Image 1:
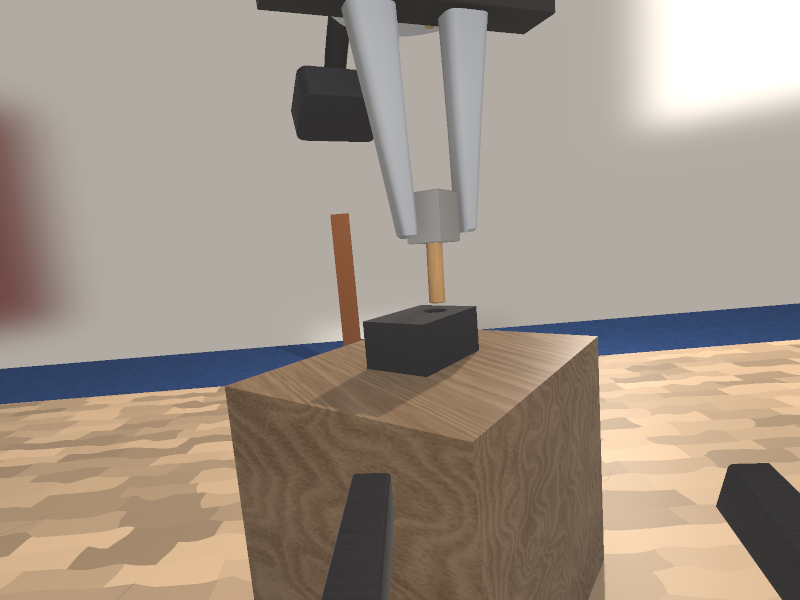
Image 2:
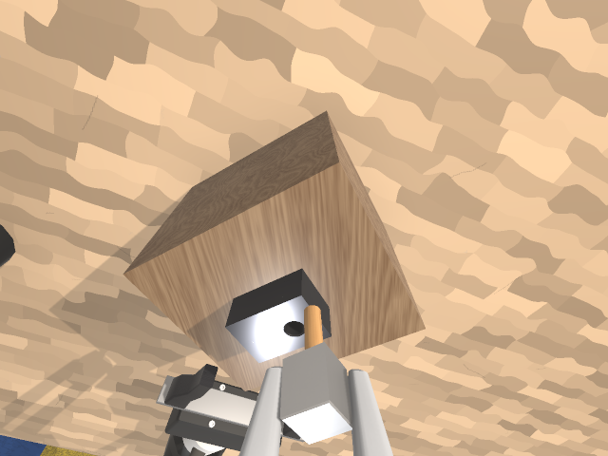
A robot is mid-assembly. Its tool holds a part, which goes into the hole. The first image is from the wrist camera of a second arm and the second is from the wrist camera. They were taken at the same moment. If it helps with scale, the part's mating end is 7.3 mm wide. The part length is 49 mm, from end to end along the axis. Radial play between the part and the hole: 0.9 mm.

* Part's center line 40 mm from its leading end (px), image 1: (432, 213)
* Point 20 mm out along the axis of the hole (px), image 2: (292, 366)
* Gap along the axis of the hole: 1.3 mm
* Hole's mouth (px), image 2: (294, 329)
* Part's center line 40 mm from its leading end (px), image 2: (316, 396)
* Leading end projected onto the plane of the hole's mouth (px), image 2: (312, 308)
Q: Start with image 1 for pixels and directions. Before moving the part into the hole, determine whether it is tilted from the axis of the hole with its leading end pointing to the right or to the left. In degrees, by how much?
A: Left, 1°
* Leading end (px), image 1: (437, 302)
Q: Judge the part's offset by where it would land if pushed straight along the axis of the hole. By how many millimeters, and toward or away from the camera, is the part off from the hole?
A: 15.0 mm away from the camera.
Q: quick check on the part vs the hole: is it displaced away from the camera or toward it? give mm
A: away from the camera, 15.0 mm
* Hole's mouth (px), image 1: (435, 310)
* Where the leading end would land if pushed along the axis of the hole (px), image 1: (437, 305)
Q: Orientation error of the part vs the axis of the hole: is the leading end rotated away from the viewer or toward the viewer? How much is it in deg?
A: Toward, 1°
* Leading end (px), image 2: (312, 310)
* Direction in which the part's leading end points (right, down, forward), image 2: [-0.02, -0.49, 0.87]
